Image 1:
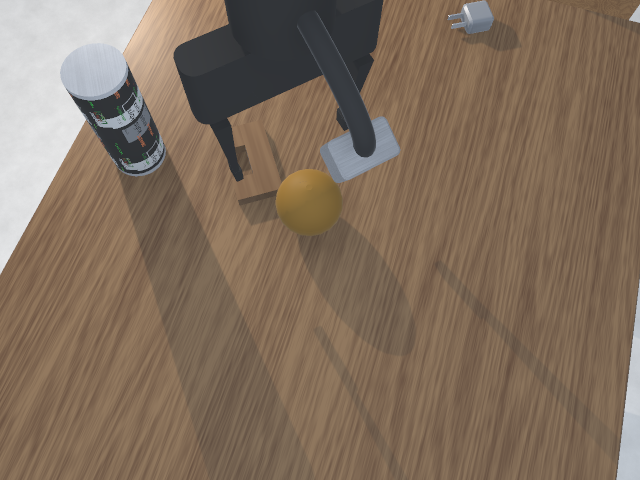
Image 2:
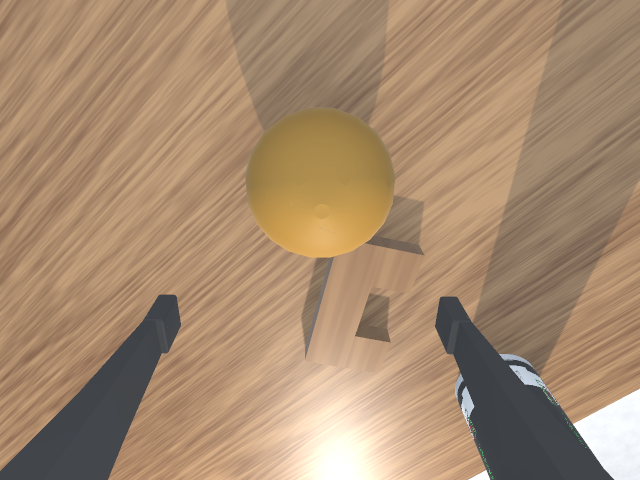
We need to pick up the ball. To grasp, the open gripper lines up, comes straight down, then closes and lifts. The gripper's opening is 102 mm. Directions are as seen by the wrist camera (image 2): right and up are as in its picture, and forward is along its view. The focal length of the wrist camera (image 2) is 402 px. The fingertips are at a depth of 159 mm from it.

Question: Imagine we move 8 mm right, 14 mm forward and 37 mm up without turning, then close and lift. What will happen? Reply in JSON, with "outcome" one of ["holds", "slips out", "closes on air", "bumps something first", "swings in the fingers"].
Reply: {"outcome": "holds"}
